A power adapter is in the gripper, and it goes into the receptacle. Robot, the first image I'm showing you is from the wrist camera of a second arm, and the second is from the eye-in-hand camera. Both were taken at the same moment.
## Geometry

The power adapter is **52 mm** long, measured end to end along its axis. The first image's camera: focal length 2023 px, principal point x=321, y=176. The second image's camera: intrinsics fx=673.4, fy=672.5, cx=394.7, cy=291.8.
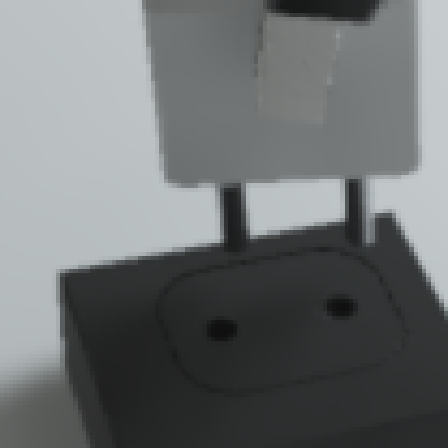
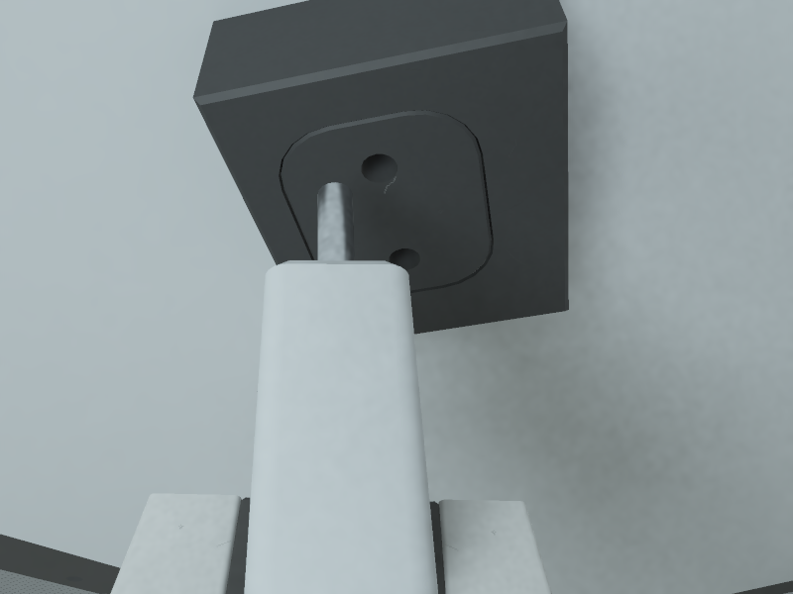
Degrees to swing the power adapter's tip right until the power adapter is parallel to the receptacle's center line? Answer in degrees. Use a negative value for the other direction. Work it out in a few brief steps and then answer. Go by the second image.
Tip at x=334, y=240
30 mm back along its center line: x=336, y=444
If it were straight, that would be at x=329, y=434
The difference has a component of 5.8 px right
At about 9.05 px/mm, that's 5.8 / 9.05 = 0.6 mm
Its tail end leans asin(0.6 / 30) = 1° that way, so its tip points left
Answer: 1

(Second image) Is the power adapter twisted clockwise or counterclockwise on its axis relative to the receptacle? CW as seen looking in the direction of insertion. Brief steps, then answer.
Across its tip, its midline runs from x=319, y=240 to x=349, y=240
Matched to the receptacle, that would run from x=319, y=243 to x=348, y=238
So it's rolled about 16° clockwise
Answer: clockwise

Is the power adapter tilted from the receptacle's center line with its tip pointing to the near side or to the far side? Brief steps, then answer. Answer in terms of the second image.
If it were straight, the power adapter would be seen about 45° from end-on
It's seen about 49° from end-on
Its tail end leans 49 - 45 = 4° to the far side, so its tip points to the near side
Answer: near side

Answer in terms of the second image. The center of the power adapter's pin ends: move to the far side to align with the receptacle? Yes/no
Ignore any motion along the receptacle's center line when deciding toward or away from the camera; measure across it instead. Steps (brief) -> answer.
The second image: tip at x=334, y=240, receptacle at x=392, y=217
The first image: tip at x=297, y=243, receptacle at x=281, y=318
Let g be the gap along the axis, d the offset away from the second image's camera, and s the offset to the right in the second image
s ≈ -8.5 mm
In the second image it looks 2.8 mm out along the axis: 0.68 g + 0.73 d + 0.04 s = 2.8
In the first image it looks 2.2 mm across the axis (right is positive): -1.0 d + 0.1 s = 2.2
Solving: g = 7.9 mm, d = -3.1 mm
Answer: yes

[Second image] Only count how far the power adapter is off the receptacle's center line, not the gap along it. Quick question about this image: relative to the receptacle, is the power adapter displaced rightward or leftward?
It's displaced leftward.

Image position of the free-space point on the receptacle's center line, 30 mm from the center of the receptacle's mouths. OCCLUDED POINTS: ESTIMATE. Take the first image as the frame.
x=285, y=165

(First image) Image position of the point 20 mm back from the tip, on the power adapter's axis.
x=291, y=143

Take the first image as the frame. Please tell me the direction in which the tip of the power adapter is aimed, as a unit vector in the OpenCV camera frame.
[0.04, 0.76, 0.65]

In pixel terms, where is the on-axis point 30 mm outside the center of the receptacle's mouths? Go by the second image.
x=402, y=387

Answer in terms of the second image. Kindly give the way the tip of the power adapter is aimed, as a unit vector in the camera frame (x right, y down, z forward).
[-0.06, -0.81, 0.59]

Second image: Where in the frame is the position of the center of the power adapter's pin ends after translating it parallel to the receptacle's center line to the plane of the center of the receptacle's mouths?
x=335, y=202

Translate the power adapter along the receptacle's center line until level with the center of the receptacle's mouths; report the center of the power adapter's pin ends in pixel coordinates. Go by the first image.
x=296, y=280

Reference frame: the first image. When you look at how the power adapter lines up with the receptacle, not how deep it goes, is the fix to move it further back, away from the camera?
No

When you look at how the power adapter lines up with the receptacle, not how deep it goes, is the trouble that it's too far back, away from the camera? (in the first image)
Yes
